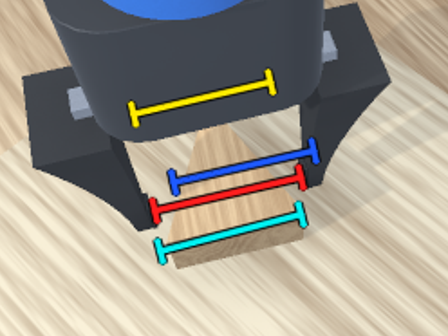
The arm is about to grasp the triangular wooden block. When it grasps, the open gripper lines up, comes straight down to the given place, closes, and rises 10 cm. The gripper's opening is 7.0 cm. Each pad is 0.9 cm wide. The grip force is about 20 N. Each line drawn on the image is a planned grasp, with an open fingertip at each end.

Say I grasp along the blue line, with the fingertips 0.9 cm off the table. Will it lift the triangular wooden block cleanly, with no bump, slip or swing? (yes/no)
yes
